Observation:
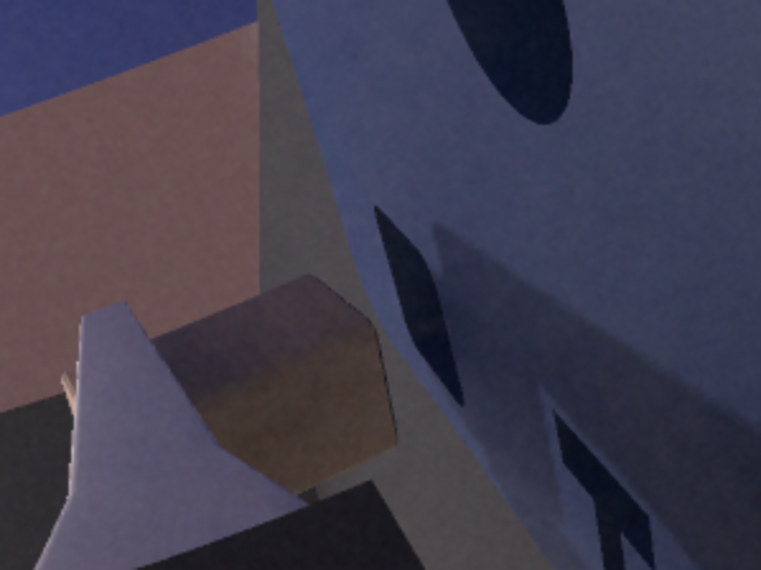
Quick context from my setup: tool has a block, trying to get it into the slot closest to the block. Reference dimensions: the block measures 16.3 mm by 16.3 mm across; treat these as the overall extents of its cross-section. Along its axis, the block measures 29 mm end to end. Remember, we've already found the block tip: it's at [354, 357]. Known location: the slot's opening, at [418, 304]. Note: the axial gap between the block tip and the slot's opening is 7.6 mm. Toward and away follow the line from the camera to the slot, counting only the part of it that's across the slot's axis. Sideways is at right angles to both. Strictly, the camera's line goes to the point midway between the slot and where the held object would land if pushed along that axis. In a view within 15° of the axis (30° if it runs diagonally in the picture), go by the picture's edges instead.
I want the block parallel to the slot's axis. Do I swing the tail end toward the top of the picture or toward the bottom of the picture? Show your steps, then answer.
Tip at [354, 357]
10 mm back along its center line: [268, 396]
If it were straight, that would be at [264, 392]
The difference has a component of 4.5 px toward the bottom of the picture
At about 9.38 px/mm, that's 4.5 / 9.38 = 0.5 mm
Its tail end leans asin(0.5 / 10) = 3° that way, so its tip points toward the top of the picture
Answer: Up
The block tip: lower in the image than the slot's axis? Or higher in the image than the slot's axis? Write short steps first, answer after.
Tip at [354, 357], slot at [418, 304]
Gap along the axis ≈ 7.6 mm
Pushed straight in, it lands at [421, 329]
Its miss has a component of 23.8 px toward the bottom of the picture
Scale that way ≈ 9.37 px/mm
Offset = 23.8 / 9.37 = 2.5 mm
Answer: Lower
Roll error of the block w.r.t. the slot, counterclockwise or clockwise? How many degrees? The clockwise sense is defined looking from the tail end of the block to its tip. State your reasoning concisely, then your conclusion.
Across its tip, its midline runs from [341, 296] to [366, 414]
Matched to the slot, that would run from [339, 295] to [367, 415]
So it's rolled about 2° clockwise
Answer: Clockwise, 2°
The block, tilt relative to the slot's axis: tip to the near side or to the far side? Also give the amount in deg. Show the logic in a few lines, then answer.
If it were straight, the block would be seen about 83° from end-on
It's seen about 73° from end-on
Its tail end leans 83 - 73 = 10° to the near side, so its tip points to the far side
Answer: Far side, 10°
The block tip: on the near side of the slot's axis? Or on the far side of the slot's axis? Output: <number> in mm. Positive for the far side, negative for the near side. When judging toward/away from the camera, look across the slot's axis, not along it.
+3.7
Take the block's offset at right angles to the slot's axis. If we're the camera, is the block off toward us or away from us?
away from us
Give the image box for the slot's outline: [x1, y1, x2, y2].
[369, 197, 468, 418]
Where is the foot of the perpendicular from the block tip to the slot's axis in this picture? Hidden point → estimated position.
[350, 333]
